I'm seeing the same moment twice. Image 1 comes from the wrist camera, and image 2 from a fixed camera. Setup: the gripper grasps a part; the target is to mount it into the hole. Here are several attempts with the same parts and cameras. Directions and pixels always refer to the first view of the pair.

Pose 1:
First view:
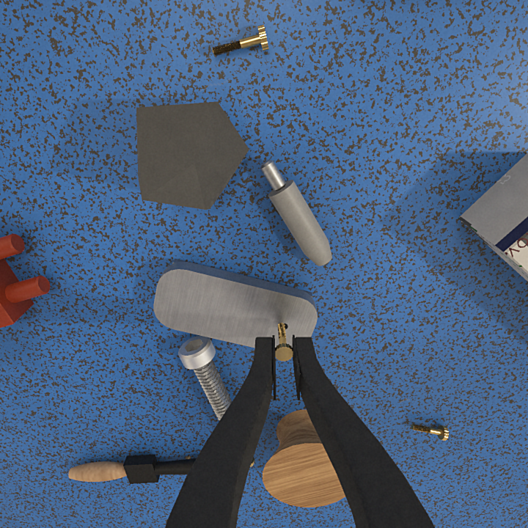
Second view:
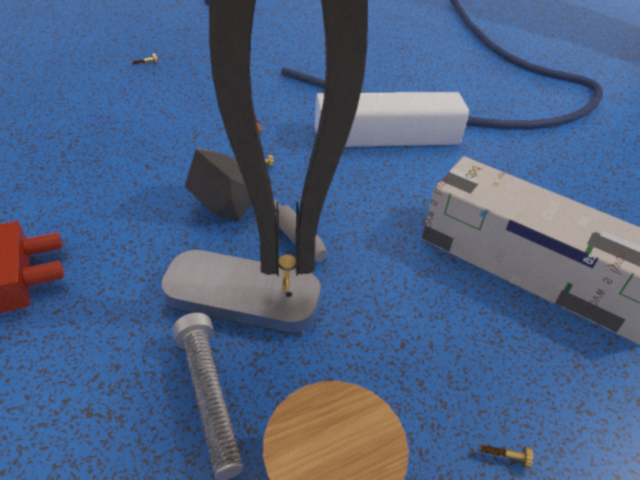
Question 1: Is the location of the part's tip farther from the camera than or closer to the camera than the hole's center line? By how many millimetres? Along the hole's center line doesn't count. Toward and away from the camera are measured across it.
2 mm closer

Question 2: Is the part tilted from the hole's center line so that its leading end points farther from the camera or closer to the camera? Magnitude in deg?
2.3 degrees closer

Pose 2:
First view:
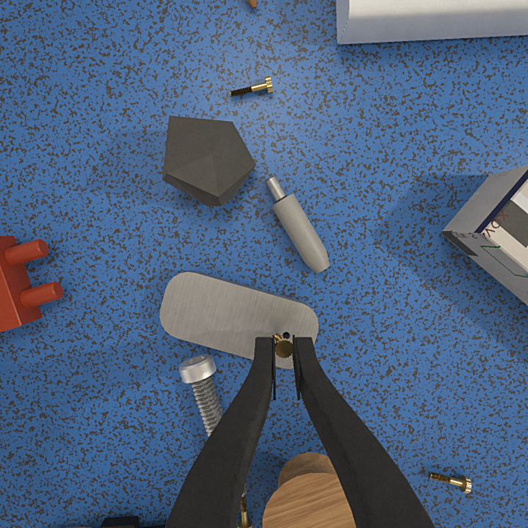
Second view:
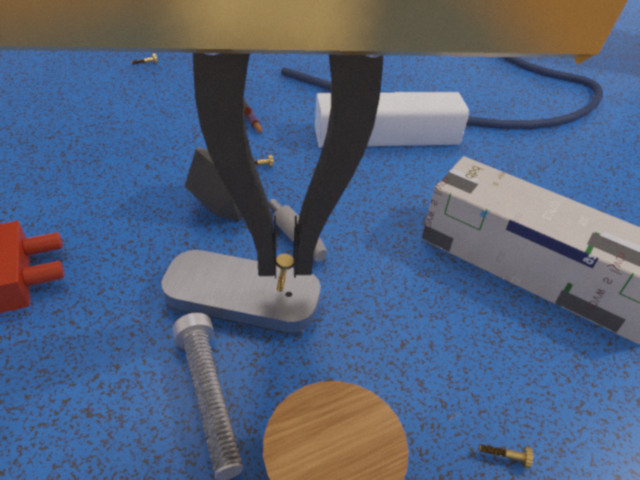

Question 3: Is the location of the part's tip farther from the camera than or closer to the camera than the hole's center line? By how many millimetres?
1 mm closer

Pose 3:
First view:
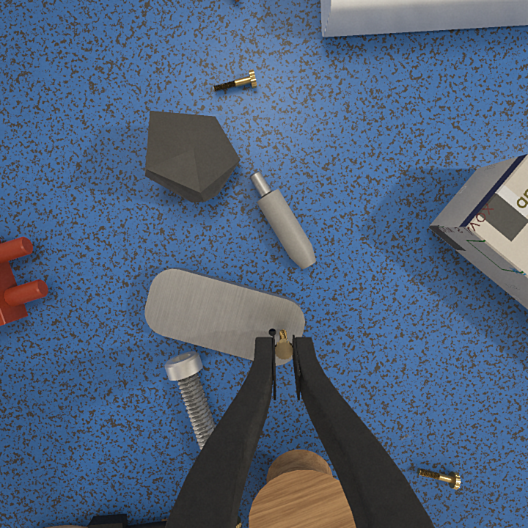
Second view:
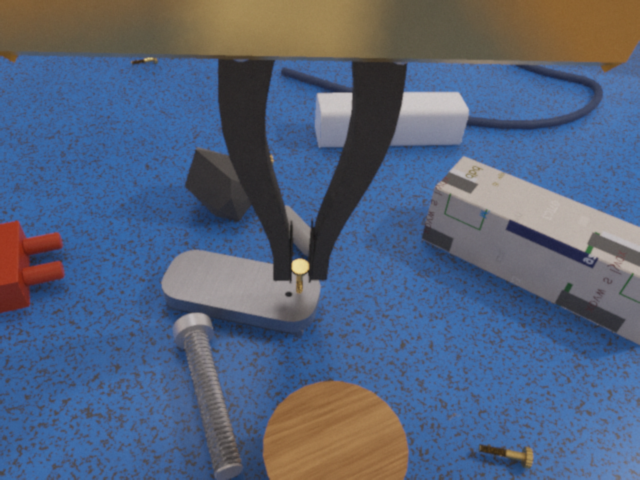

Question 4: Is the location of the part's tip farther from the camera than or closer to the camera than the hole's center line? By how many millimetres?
0 mm

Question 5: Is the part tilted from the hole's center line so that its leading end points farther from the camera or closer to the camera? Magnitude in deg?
7.3 degrees closer
